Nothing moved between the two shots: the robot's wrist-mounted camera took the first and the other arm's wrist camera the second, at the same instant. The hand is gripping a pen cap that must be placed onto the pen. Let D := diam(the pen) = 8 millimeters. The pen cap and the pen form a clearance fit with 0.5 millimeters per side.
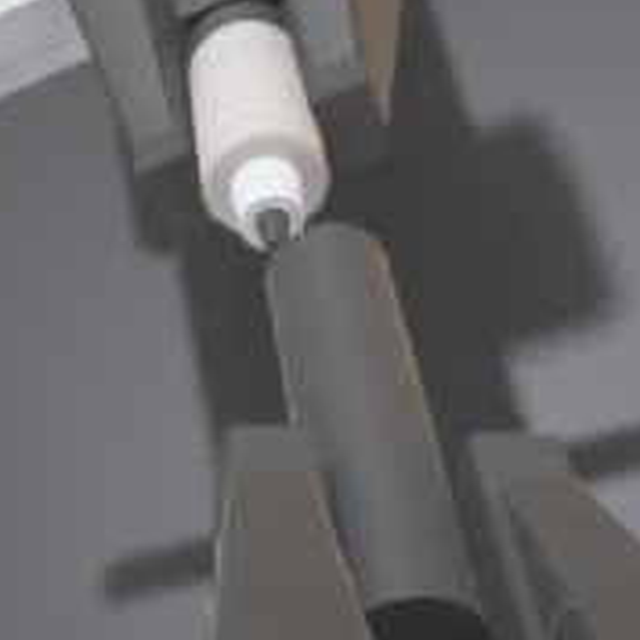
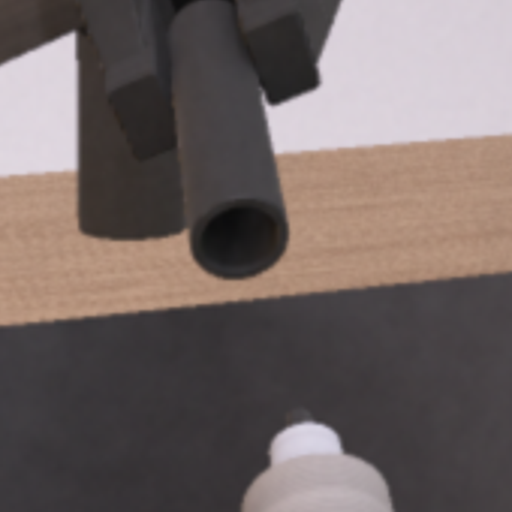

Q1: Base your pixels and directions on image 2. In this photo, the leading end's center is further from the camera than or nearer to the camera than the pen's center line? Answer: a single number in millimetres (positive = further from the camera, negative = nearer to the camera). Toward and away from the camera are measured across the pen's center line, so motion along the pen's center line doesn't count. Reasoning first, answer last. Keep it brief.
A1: Image 2: leading end at (239, 240), pen at (298, 416)
Image 1: leading end at (325, 271), pen at (276, 247)
Let g be the gap along the axis, d the offset away from image 2's camera, and s the offset to the right in image 2
s ≈ -3.2 mm
In image 2 it looks 21.0 mm out along the axis: 0.66 g - 0.75 d - 0.01 s = 21.0
In image 1 it looks 3.2 mm out along the axis: 0.55 g + 0.83 d - 0.07 s = 3.2
Solving: g = 20.4 mm, d = -10.0 mm
Answer: -10.0
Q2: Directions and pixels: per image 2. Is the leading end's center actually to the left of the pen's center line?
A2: Yes
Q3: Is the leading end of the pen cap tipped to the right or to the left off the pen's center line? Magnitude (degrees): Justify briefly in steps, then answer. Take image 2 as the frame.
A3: Leading end at (239, 240)
50 mm back along its center line: (207, 39)
If it were straight, that would be at (209, 39)
The difference has a component of 1.4 px to the left
At about 7.35 px/mm, that's 1.4 / 7.35 = 0.2 mm
Its rear end leans asin(0.2 / 50) = 0° that way
Answer: 0°
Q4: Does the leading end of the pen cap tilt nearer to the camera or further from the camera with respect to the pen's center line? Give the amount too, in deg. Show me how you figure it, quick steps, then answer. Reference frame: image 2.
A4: Leading end at (239, 240)
50 mm back along its center line: (207, 39)
If it were straight, that would be at (209, 39)
The difference has a component of 0.2 px further from the camera
At about 6.82 px/mm, that's 0.2 / 6.82 = 0.0 mm
Its rear end leans asin(0.0 / 50) = 0° that way
Answer: 0°
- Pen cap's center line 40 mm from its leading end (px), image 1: (389, 555)
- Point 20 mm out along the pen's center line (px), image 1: (295, 354)
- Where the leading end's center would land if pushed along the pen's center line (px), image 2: (256, 351)
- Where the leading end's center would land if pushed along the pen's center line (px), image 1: (302, 165)
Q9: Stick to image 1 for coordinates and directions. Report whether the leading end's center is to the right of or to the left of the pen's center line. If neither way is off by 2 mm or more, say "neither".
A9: Right
